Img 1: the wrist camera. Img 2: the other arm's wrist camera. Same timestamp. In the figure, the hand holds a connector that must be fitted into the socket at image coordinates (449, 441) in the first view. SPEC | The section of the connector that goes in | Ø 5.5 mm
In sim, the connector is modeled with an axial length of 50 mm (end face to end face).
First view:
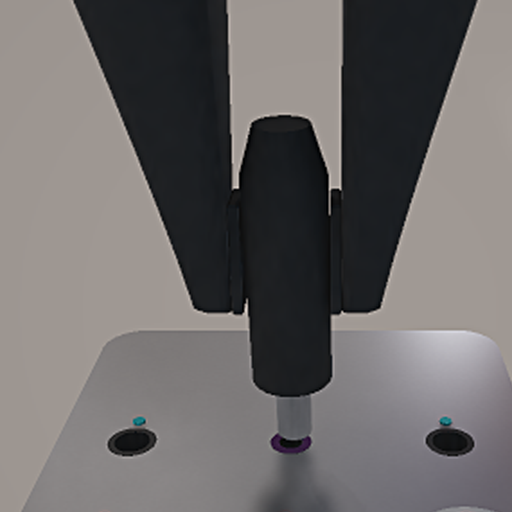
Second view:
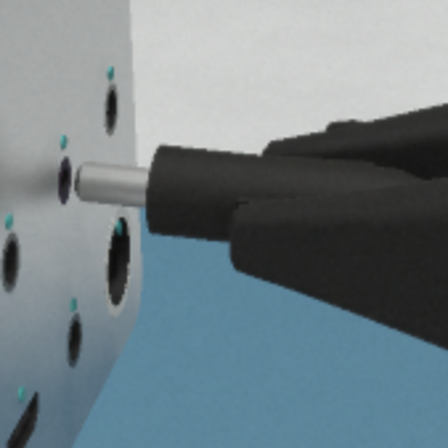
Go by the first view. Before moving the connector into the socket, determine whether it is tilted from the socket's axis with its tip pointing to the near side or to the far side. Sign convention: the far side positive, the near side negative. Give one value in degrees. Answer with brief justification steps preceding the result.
If it were straight, the connector would be seen about 56° from end-on
It's seen about 54° from end-on
Its tail end leans 56 - 54 = 2° to the near side, so its tip points to the far side
Answer: 2
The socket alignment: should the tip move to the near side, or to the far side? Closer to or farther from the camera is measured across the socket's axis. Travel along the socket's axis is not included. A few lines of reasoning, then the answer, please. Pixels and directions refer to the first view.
The first view: tip at [295, 433], socket at [449, 441]
The second view: tip at [78, 180], socket at [111, 109]
Let g be the gap along the axis, d the offset away from the first view's camera, and s the offset to the right in the first view
s ≈ -24.7 mm
In the first view it looks -1.0 mm out along the axis: 0.83 g + 0.56 d + 0.06 s = -1.0
In the second view it looks 9.8 mm across the axis (down is positive): -0.94 d - 0.33 s = 9.8
Solving: g = 1.8 mm, d = -1.8 mm
Answer: Far side
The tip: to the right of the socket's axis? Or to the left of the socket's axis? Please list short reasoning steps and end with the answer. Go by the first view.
Tip at [295, 433], socket at [449, 441]
Gap along the axis ≈ 1.7 mm
Pushed straight in, it lands at [295, 442]
Its miss has a component of 154.5 px left
Scale that way ≈ 6.27 px/mm
Offset = 154.5 / 6.27 = 24.6 mm
Answer: Left
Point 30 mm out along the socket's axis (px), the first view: [462, 269]
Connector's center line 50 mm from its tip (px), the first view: [281, 124]
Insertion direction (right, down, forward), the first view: [0.00, 0.90, 0.44]
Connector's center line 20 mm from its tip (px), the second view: [222, 196]
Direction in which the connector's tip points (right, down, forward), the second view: [-0.97, -0.12, 0.20]
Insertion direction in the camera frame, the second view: [-0.98, -0.08, 0.20]
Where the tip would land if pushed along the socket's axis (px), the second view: [66, 180]
